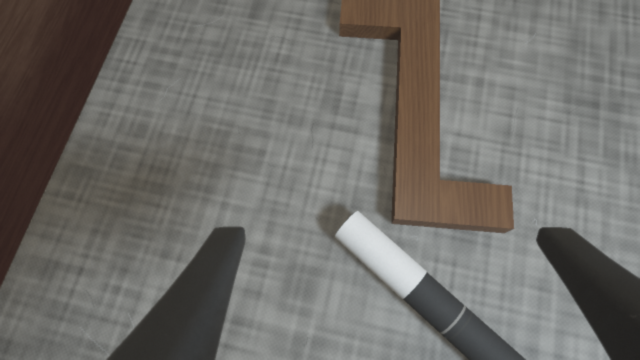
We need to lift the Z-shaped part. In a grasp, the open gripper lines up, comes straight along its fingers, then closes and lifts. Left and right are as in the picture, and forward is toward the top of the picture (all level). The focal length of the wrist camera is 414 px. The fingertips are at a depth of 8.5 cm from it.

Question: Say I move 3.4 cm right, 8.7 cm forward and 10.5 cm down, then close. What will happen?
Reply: It's held firmly, and lifts cleanly.

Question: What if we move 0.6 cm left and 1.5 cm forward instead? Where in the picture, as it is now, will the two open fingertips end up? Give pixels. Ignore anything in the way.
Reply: (222, 166) and (498, 166)
